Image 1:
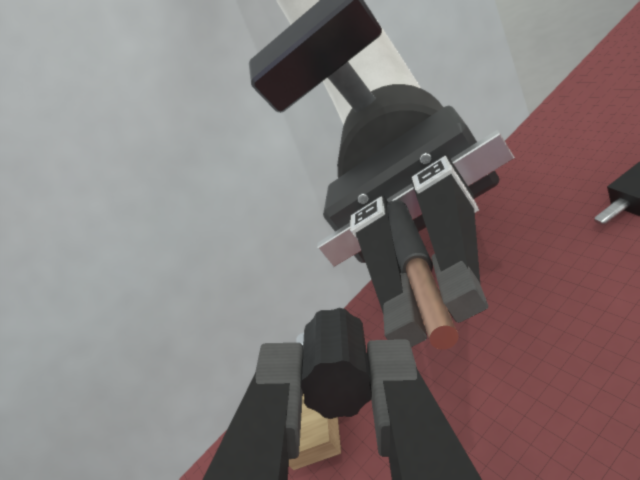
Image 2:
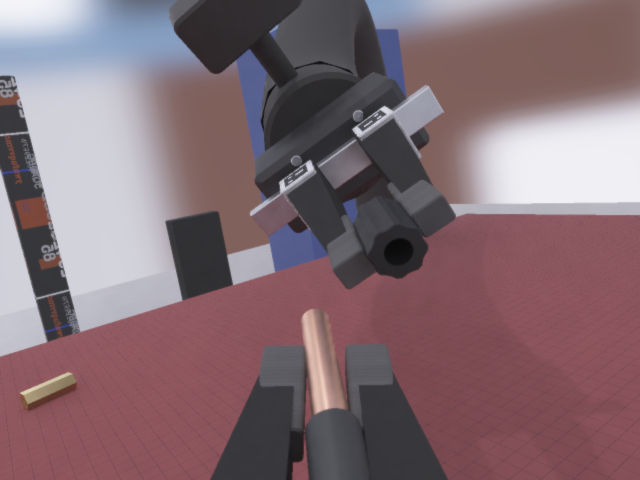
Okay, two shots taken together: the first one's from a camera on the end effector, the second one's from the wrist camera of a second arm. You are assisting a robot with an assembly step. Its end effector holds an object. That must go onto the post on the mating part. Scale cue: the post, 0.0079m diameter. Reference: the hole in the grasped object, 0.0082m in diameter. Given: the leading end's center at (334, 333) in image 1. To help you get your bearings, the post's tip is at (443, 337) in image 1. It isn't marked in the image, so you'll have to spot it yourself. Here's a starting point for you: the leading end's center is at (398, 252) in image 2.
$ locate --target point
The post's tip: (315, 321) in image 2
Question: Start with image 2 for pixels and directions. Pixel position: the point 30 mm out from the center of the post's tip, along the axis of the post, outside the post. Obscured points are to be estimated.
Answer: (307, 274)

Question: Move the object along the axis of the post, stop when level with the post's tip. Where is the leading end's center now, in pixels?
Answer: (399, 253)

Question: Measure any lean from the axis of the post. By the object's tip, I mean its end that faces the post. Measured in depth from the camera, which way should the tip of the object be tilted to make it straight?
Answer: Toward the camera

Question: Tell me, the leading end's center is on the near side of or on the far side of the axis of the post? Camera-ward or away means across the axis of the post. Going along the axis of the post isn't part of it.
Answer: Near side

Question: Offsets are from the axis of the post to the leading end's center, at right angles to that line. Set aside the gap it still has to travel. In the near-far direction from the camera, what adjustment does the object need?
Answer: Move it farther from the camera.

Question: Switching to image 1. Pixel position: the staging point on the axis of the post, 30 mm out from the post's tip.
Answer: (474, 418)

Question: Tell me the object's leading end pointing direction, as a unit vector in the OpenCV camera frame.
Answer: [0.01, -0.37, 0.93]

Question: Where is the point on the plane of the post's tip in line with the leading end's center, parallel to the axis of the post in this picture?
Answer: (334, 331)

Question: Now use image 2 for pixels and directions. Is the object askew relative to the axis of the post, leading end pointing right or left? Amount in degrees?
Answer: 0 deg

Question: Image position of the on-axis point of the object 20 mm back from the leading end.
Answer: (382, 225)

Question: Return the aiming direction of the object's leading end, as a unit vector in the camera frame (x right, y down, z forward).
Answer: [0.11, 0.39, -0.92]

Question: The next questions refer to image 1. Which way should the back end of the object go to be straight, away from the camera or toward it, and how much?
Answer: Away from the camera, 2 degrees.

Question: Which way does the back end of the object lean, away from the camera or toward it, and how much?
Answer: Toward the camera, 2 degrees.
